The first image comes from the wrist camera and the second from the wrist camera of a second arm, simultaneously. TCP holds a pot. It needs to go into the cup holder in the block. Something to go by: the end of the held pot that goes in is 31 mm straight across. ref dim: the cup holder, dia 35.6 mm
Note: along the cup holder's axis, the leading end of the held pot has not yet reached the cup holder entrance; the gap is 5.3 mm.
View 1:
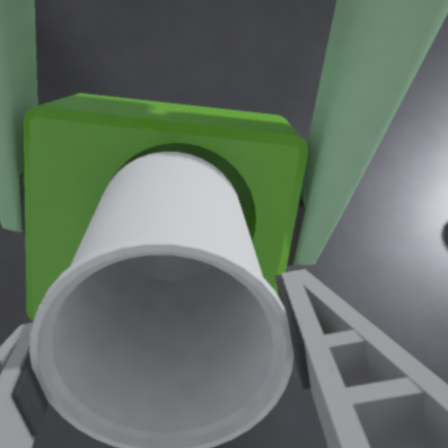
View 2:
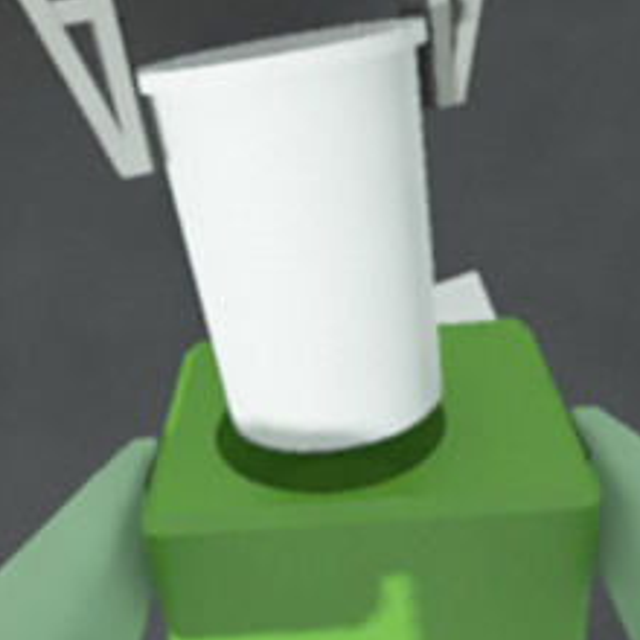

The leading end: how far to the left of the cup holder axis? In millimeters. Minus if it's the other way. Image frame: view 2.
-1.4

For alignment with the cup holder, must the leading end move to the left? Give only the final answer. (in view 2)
yes

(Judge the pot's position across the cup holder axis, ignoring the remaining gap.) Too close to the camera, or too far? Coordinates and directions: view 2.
Too close.

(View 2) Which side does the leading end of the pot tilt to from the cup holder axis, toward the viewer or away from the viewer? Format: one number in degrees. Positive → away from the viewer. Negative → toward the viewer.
-5.9

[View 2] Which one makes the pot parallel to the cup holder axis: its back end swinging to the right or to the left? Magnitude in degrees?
right, 4.1°

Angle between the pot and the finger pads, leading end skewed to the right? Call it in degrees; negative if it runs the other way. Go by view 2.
0.0
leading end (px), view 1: (170,221)
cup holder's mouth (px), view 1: (178,221)
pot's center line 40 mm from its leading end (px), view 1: (164,326)
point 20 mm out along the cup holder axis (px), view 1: (170,252)
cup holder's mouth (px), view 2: (330,423)
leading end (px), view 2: (336,397)
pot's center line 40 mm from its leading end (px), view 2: (288,116)
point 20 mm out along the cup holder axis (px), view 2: (318,303)
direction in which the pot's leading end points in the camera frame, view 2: [0.16, 0.87, 0.46]
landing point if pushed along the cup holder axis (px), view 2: (339,427)
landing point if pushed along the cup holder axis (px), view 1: (172,214)

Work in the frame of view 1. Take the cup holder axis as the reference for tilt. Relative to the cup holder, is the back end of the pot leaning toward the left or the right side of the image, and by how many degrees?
Toward the right side, 5.2 degrees

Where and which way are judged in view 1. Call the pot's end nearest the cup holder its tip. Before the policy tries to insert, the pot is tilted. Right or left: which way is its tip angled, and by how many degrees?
Left, 5.2 degrees
